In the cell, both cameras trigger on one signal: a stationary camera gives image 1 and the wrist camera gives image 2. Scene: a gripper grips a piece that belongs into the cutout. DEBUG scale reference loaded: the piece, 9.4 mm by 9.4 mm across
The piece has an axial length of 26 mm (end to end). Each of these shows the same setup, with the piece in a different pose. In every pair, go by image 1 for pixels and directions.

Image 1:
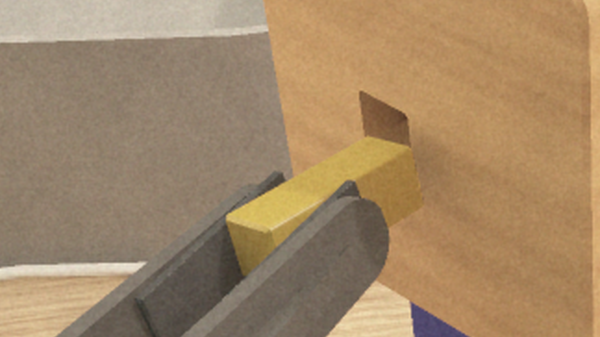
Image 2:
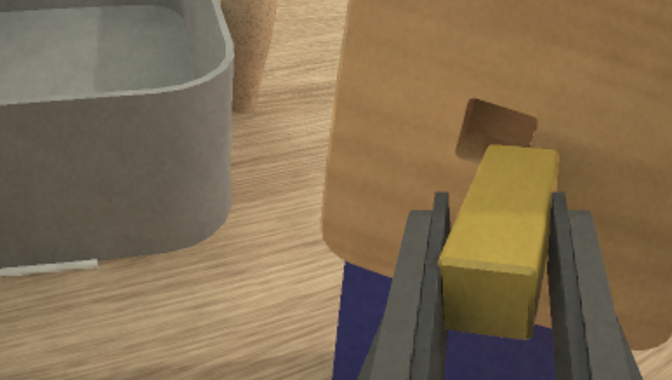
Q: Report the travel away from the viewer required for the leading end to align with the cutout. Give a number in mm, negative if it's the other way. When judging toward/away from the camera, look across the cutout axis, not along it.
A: 2

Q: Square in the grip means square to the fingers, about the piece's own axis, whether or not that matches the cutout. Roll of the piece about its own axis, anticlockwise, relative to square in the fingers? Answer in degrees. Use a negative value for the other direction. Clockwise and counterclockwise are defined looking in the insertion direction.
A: -1

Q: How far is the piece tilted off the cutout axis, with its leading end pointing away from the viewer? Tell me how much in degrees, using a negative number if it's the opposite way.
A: 3

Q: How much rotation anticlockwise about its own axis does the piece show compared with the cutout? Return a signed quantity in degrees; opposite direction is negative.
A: 14
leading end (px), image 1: (397, 170)
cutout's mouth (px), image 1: (386, 130)

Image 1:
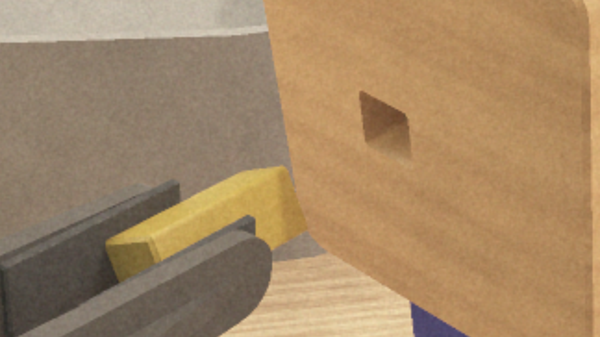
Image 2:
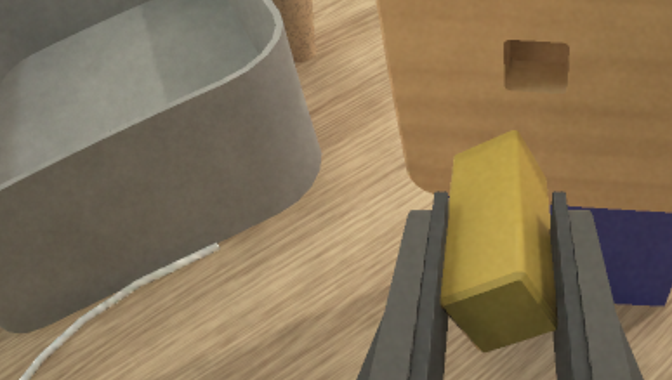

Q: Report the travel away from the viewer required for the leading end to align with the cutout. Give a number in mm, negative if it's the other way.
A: -4

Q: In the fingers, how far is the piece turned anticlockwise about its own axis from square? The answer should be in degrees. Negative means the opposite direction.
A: 27

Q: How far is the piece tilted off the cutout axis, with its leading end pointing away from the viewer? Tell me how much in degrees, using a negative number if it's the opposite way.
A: 14

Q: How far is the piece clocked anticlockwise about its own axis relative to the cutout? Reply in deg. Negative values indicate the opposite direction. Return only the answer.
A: 27
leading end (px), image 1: (276, 199)
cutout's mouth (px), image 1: (386, 130)

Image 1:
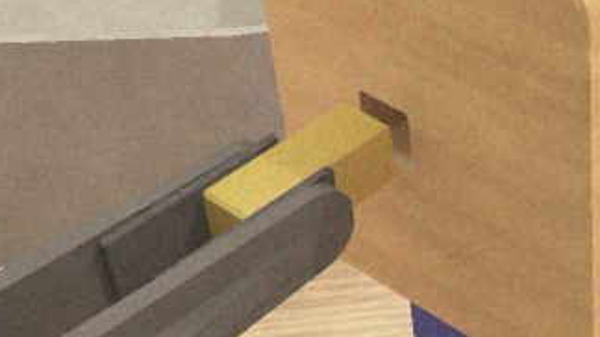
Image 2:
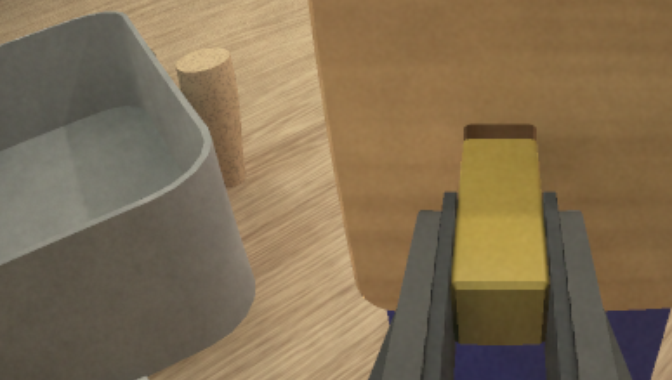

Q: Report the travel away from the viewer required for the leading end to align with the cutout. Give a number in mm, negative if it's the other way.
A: 0

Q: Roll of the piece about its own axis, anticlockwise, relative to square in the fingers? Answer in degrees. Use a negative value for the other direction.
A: 0

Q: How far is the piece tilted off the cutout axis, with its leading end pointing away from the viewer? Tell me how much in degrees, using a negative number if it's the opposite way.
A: 0

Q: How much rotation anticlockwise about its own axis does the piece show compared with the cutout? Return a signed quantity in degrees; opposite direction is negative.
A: 0
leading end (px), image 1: (371, 139)
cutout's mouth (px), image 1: (386, 130)
